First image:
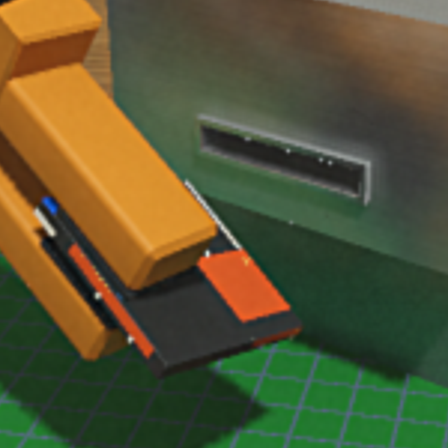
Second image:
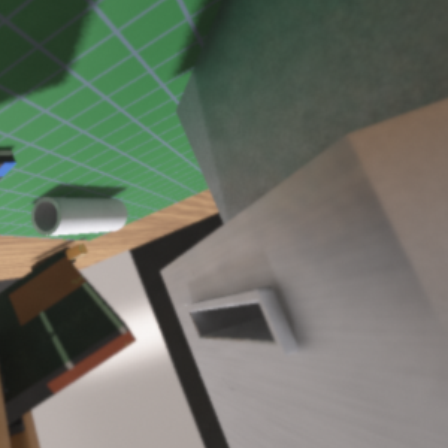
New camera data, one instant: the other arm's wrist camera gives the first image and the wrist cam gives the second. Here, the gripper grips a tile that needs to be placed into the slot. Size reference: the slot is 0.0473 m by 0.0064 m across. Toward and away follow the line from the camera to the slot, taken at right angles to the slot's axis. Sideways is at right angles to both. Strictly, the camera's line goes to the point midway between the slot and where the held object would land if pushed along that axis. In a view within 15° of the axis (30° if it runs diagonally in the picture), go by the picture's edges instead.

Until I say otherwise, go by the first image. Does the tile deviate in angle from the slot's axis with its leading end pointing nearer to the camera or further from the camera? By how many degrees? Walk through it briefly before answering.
If it were straight, the tile would be seen about 47° from end-on
It's seen about 38° from end-on
Its back end leans 47 - 38 = 9° nearer to the camera, so its leading end points further from the camera
Final answer: Further, 9°
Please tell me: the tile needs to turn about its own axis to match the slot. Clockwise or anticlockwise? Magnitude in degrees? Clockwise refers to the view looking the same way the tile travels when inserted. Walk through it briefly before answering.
Across its leading end, its midline runs from [184, 187] to [299, 331]
Matched to the slot, that would run from [166, 231] to [320, 285]
So it's rolled about 32° clockwise
Final answer: Anticlockwise, 32°
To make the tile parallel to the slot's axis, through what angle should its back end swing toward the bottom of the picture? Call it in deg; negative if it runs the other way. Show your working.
Leading end at [240, 257]
30 mm back along its center line: [154, 275]
If it were straight, that would be at [152, 310]
The difference has a component of 29.6 px toward the top of the picture
At about 4.7 px/mm, that's 29.6 / 4.7 = 6.3 mm
Its back end leans asin(6.3 / 30) = 12° that way, so its leading end points toward the bottom of the picture
Final answer: 12
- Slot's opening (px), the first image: [276, 159]
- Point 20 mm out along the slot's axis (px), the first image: [223, 187]
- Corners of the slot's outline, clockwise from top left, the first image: [200, 125], [358, 171], [357, 196], [201, 149]
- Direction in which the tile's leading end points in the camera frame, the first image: [0.57, -0.11, 0.82]
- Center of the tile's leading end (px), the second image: [91, 286]
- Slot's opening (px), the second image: [221, 323]
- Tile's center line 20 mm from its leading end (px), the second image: [19, 335]
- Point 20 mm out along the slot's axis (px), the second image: [124, 353]
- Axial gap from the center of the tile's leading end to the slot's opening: 21.3 mm
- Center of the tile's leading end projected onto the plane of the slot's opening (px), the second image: [185, 254]
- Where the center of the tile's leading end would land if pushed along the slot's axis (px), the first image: [294, 224]
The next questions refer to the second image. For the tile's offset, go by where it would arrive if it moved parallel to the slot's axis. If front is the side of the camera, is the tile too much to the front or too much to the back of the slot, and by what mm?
Too much to the back, 5.6 mm.
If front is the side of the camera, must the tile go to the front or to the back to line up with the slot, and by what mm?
To the front, 5.6 mm.
